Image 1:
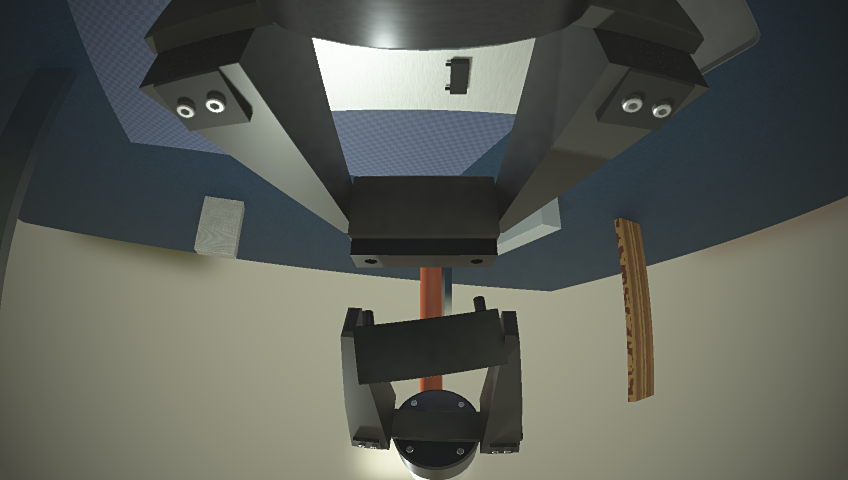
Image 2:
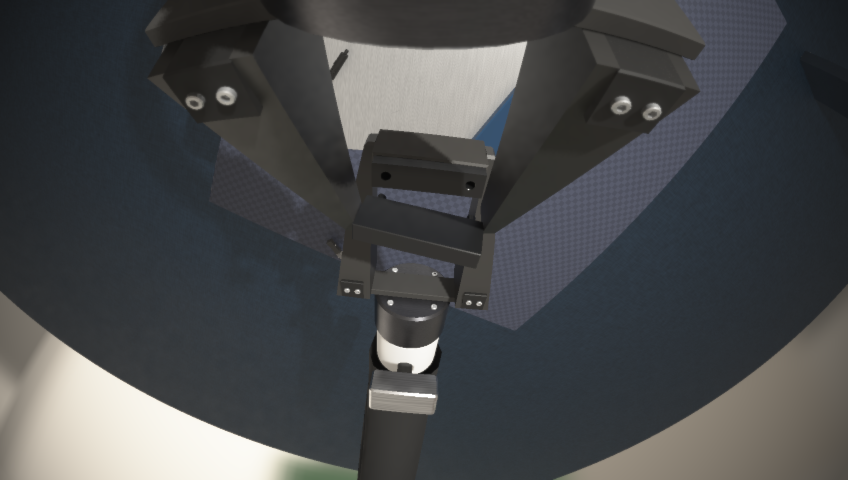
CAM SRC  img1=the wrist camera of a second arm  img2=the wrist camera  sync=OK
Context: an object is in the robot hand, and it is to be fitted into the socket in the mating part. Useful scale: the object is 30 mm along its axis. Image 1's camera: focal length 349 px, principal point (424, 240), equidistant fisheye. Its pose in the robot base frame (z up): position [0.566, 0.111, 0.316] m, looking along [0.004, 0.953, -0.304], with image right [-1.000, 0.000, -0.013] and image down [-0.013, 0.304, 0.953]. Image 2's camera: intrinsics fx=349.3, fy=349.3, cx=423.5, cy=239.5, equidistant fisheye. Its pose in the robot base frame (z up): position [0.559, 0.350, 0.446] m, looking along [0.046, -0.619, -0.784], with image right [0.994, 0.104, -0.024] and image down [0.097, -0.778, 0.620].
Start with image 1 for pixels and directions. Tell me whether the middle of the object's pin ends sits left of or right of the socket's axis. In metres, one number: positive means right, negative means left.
0.000

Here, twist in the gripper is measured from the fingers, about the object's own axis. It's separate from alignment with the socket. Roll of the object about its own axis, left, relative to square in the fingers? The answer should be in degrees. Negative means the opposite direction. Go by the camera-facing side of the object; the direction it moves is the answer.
-7

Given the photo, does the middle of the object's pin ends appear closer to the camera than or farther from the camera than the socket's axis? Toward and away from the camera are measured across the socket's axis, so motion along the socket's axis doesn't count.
Closer

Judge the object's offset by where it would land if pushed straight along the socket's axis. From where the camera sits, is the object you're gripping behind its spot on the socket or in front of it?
In front

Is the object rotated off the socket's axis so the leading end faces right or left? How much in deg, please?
Left, 8°

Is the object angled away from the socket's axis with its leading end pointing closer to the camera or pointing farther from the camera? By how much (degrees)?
0°

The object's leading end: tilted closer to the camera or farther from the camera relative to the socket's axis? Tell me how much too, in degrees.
0°

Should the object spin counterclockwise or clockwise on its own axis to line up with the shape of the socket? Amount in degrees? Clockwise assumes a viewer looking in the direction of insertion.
Counterclockwise, 3°
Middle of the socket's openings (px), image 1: (424, 261)
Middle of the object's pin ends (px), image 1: (423, 304)
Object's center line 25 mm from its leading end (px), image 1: (432, 364)
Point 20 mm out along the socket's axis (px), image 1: (424, 306)
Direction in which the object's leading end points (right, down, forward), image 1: [-0.14, -0.91, 0.38]
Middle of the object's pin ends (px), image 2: (426, 207)
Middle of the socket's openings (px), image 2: (428, 180)
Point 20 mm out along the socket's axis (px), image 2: (426, 203)
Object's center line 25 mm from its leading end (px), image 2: (416, 239)
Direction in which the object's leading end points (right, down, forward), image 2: [0.18, -0.67, 0.72]
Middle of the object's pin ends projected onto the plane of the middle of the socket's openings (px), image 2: (428, 184)
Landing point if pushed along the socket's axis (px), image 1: (423, 259)

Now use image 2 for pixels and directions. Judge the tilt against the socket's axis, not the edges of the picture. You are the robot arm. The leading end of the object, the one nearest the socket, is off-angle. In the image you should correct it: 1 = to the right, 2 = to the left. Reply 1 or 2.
2
